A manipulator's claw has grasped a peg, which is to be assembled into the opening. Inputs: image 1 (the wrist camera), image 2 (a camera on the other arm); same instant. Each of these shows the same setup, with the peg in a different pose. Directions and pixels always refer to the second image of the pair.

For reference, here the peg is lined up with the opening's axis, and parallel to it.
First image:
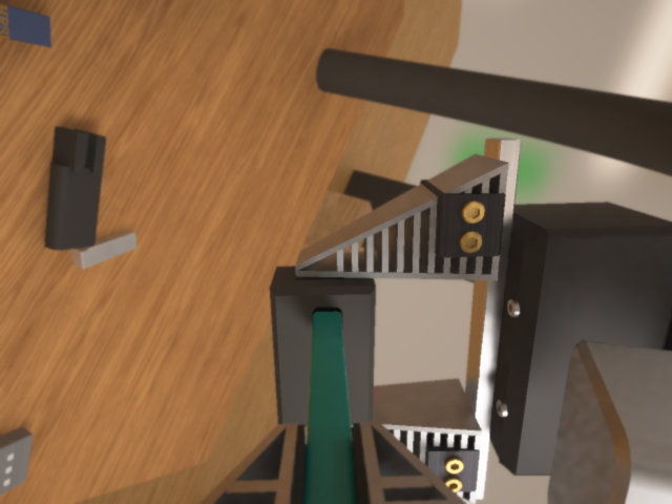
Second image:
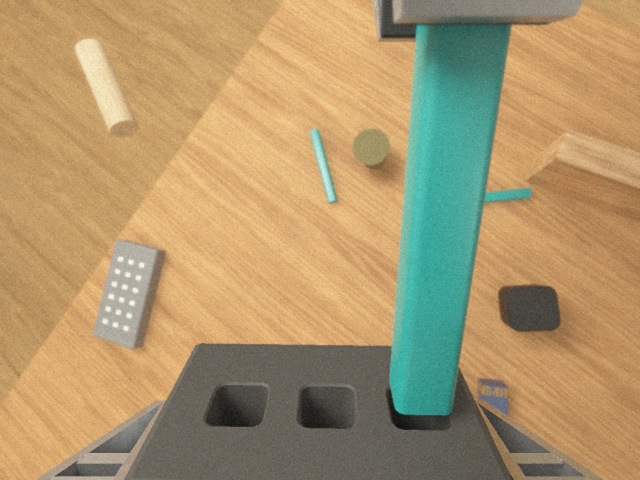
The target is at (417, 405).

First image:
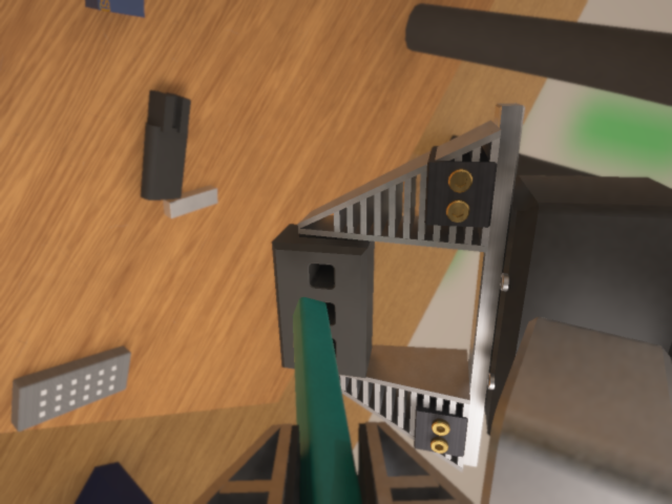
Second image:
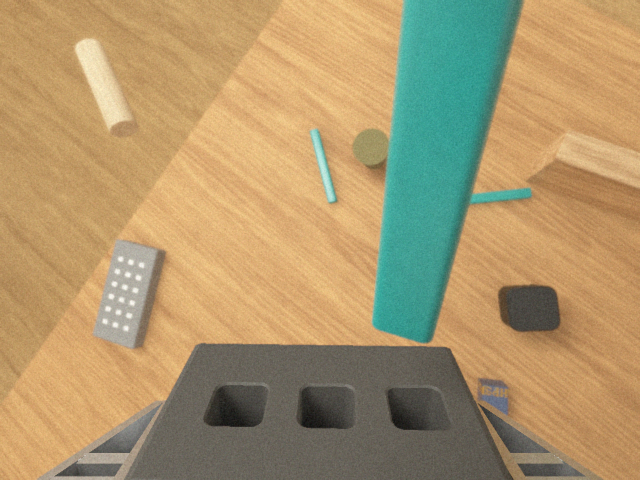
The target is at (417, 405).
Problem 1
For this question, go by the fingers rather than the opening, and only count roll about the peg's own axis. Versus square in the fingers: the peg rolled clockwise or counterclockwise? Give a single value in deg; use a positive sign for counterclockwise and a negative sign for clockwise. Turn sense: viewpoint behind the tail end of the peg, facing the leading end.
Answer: -20.5

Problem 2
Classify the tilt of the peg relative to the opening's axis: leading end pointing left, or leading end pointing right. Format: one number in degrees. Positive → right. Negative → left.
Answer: -3.9

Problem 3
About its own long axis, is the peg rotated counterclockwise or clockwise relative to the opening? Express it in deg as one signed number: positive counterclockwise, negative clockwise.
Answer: -21.1

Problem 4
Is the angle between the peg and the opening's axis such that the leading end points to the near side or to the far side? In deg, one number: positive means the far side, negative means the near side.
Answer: +18.3

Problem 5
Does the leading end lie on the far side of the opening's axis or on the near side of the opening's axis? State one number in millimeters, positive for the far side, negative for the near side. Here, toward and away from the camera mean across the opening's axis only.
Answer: -1.0
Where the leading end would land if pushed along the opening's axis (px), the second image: (397, 407)
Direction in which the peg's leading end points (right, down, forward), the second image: [0.02, 0.77, 0.64]

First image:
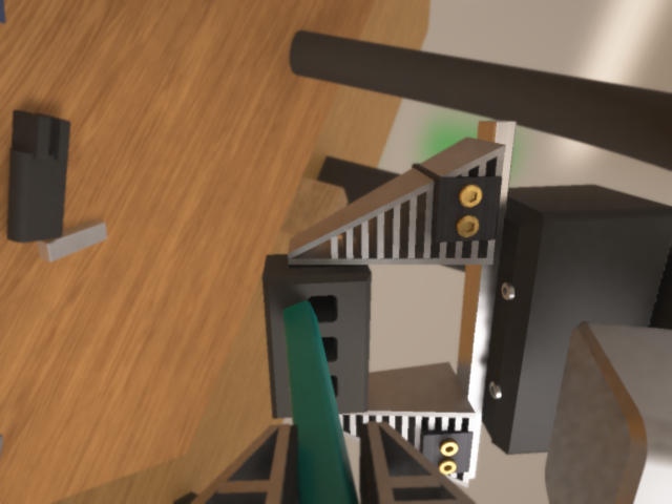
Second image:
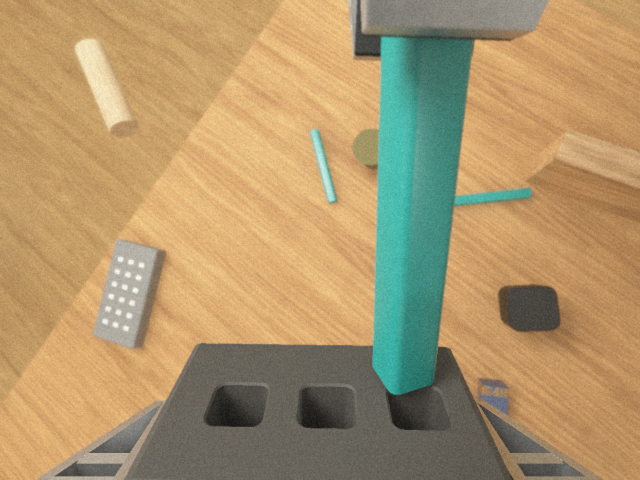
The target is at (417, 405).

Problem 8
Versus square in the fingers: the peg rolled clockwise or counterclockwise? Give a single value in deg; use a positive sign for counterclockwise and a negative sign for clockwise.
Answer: +19.9

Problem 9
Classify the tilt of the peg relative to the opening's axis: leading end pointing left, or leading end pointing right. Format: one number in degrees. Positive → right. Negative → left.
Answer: +0.8

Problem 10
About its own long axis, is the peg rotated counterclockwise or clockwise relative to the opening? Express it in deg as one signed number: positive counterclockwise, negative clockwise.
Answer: +20.1

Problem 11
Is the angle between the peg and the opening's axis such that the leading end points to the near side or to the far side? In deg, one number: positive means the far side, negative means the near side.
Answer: +4.2

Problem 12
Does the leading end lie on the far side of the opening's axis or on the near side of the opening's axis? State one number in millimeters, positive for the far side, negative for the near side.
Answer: +5.7
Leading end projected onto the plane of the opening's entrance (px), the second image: (402, 376)
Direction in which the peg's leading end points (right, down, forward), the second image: [0.04, 0.91, 0.42]

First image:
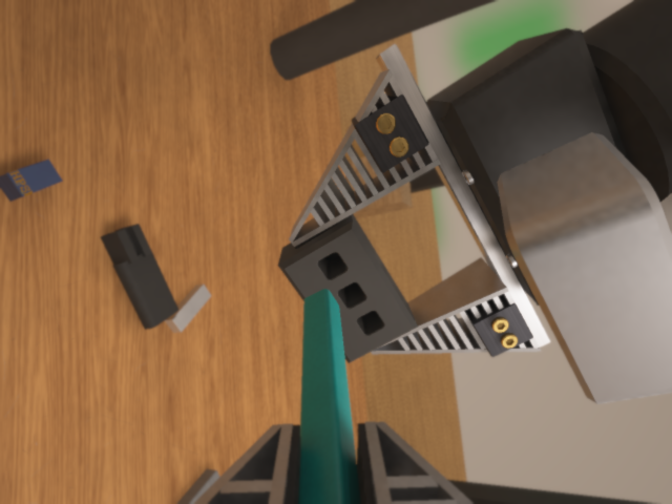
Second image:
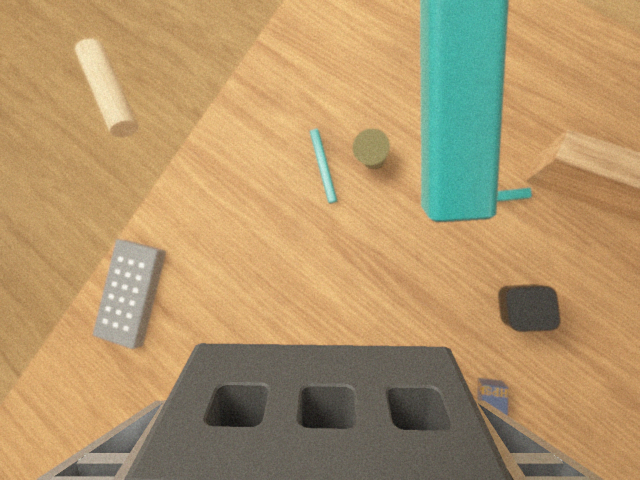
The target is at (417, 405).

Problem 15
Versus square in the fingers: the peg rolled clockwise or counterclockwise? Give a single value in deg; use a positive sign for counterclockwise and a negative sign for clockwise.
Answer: +27.8

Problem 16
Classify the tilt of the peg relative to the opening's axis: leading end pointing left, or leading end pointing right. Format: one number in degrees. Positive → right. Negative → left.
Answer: +5.6

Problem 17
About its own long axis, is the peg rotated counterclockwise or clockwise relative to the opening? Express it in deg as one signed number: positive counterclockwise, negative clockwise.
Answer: -3.0

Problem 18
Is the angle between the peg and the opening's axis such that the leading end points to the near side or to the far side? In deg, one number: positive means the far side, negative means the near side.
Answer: -0.2

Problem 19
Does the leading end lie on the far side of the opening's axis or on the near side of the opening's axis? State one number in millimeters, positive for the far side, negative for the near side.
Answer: +3.4
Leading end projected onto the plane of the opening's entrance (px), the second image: (432, 393)
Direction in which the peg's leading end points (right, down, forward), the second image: [0.09, 0.94, 0.32]
